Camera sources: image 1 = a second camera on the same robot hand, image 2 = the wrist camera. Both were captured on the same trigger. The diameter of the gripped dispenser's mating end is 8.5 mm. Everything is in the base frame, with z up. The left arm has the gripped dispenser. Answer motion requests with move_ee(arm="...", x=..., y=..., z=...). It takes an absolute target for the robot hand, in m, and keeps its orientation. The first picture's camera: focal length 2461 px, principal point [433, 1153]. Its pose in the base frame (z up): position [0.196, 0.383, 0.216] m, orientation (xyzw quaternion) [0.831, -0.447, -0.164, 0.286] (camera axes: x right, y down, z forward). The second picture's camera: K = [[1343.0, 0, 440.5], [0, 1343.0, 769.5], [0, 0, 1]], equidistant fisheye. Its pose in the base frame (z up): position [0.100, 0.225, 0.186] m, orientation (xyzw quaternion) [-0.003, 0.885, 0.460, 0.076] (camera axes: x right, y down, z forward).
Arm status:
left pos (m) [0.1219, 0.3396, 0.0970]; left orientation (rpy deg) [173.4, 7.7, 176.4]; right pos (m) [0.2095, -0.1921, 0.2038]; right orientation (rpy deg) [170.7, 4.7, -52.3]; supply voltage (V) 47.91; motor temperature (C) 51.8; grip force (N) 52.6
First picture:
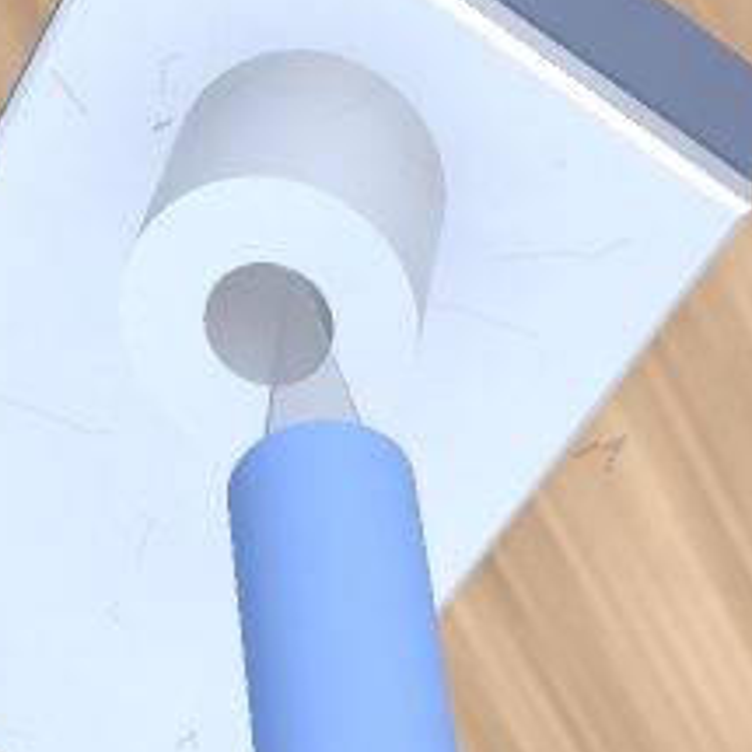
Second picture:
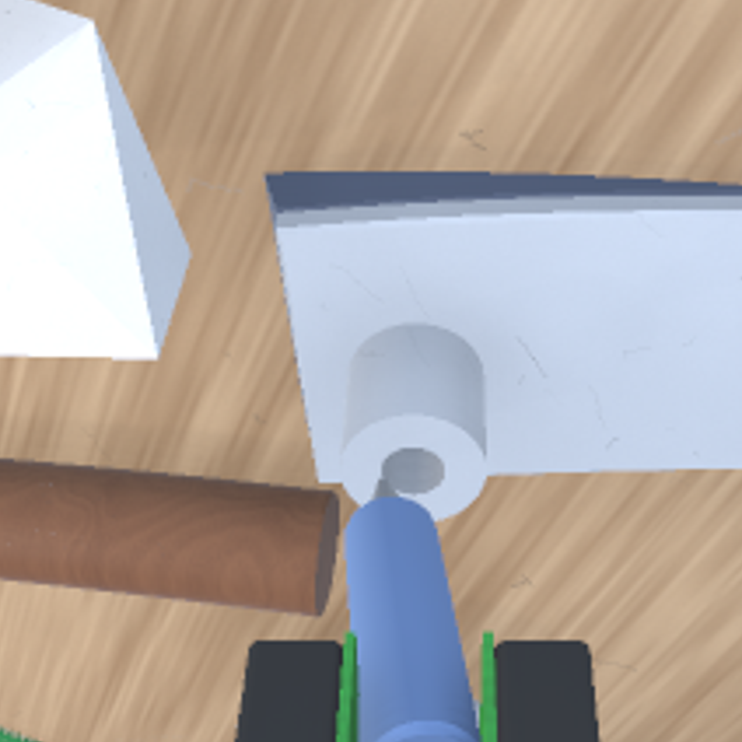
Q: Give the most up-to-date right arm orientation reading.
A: [170.7, 4.7, -52.3]
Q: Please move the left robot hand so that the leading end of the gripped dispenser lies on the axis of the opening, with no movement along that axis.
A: move_ee(arm="left", x=0.1175, y=0.3396, z=0.0964)
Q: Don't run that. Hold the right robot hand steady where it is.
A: move_ee(arm="right", x=0.2095, y=-0.1921, z=0.2038)
